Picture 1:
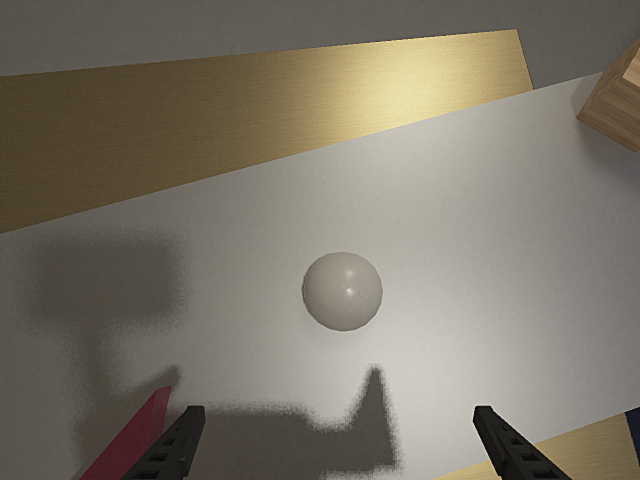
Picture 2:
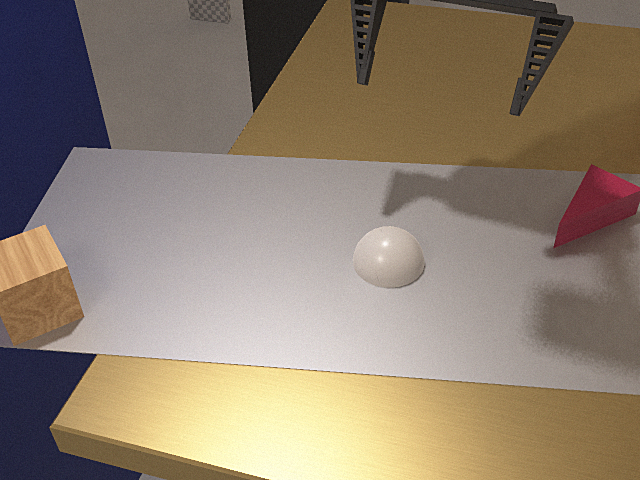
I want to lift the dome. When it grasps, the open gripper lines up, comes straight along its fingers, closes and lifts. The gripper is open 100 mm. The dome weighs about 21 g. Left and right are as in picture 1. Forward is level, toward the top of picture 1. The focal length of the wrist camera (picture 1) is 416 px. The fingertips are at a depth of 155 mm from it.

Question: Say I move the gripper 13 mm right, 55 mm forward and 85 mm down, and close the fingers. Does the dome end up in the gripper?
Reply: No

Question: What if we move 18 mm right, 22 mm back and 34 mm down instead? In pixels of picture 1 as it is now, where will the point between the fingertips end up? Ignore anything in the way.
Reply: [376, 454]

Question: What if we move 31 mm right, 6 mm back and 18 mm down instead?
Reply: [412, 423]
